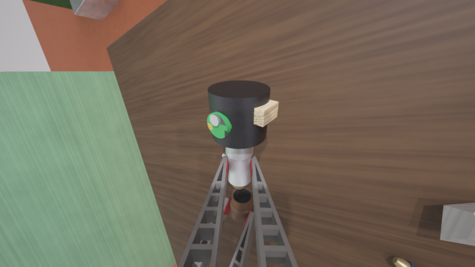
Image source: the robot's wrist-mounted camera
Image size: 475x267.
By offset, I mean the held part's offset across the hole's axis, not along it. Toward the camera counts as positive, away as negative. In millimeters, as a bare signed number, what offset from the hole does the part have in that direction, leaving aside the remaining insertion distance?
-5

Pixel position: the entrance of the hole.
(242,195)

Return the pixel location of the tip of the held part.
(239,184)

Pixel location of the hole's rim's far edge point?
(242,188)

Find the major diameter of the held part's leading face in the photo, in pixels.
13 px

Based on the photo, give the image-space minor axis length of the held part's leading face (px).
10 px

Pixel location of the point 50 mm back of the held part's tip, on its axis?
(239,134)

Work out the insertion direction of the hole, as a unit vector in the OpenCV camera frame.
[0.00, 0.86, 0.51]

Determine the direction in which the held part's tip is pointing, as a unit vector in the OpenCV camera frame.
[0.01, 0.86, 0.51]

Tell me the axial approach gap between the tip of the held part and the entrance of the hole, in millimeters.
8 mm

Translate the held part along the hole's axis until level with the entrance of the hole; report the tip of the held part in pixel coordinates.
(239,190)

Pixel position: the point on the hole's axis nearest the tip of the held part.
(242,188)

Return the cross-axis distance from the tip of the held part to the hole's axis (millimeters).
5 mm
